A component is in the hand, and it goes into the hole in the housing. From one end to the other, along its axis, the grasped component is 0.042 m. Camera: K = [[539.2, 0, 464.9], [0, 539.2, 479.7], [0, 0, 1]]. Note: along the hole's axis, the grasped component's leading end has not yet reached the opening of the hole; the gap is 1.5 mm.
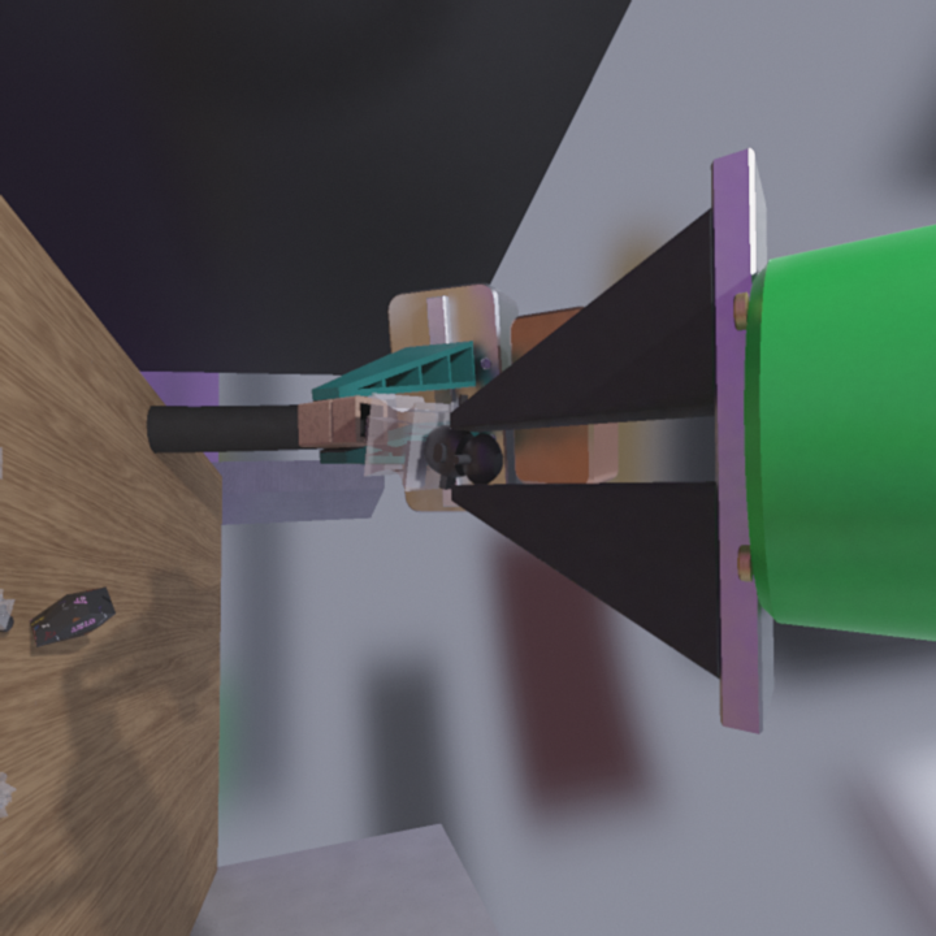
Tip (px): (376, 430)
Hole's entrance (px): (372, 420)
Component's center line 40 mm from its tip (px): (490, 461)
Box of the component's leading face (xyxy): [363, 416, 388, 444]
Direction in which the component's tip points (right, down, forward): [-0.73, -0.23, 0.64]
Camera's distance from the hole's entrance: 14.8 cm
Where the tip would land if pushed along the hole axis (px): (372, 431)
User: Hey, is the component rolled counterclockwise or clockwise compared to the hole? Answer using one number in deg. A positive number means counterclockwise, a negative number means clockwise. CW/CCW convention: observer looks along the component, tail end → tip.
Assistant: 3.5
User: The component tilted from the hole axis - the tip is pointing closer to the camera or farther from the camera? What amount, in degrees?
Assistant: Farther, 9.2 degrees
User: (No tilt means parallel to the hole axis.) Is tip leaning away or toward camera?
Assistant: away
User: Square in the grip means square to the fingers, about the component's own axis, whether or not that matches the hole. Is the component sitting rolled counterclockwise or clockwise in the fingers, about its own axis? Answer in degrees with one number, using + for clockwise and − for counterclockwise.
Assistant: -2.6
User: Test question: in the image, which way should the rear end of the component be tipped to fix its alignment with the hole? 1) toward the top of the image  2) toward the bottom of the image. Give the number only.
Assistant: 1
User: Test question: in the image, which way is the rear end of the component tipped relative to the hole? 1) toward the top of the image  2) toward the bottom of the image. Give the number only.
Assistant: 2
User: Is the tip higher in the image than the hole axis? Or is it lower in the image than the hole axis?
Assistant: Lower
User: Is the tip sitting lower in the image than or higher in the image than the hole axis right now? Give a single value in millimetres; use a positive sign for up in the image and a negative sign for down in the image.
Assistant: -2.7
